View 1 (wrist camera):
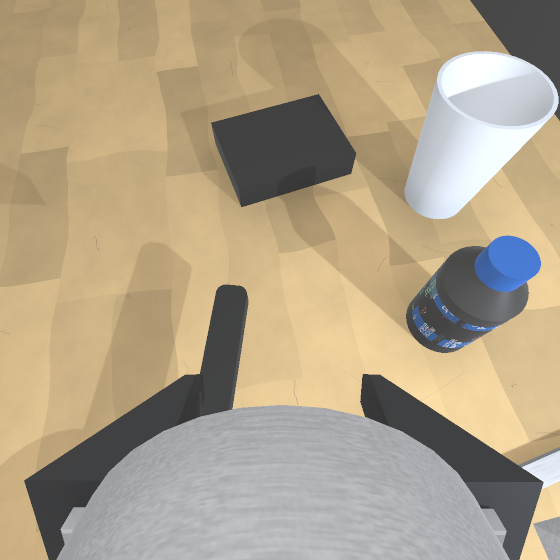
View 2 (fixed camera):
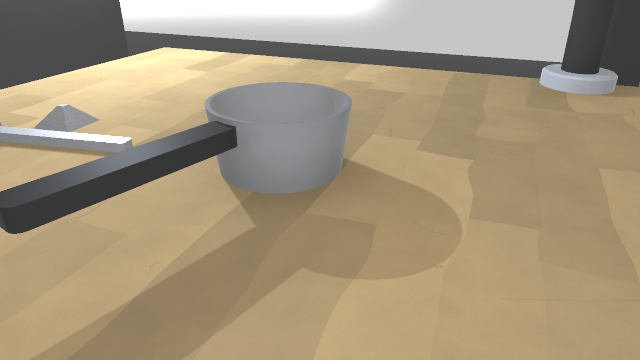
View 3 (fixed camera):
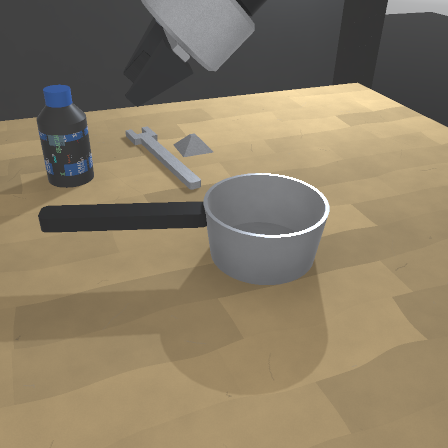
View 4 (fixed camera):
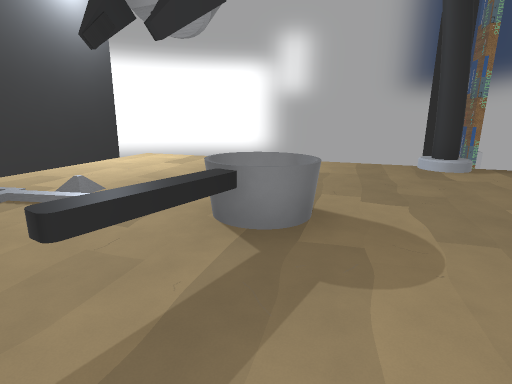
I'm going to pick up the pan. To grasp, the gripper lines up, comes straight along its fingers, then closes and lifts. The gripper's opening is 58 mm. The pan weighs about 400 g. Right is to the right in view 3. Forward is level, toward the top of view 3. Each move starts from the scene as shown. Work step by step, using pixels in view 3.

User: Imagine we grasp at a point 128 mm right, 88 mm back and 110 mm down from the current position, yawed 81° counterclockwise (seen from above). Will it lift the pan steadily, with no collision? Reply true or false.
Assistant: Open fingertips: (244, 258) and (314, 258)
Their height above the table: 34 mm
Way in: a finger hits the pan at (319, 221).
Answer: false

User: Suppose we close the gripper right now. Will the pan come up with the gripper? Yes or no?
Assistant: Open fingertips: (128, 78) and (130, 100)
Their height above the table: 144 mm
Way in: clear.
Between the pads: nothing. They close 121 mm to the side of it.
Answer: No

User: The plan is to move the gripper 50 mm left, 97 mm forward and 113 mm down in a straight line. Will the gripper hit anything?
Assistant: Path of the gripper's tip: (129, 88) to (107, 159)
Height above the table: 144 mm to 31 mm
Nothing is in the way.
Answer: No.
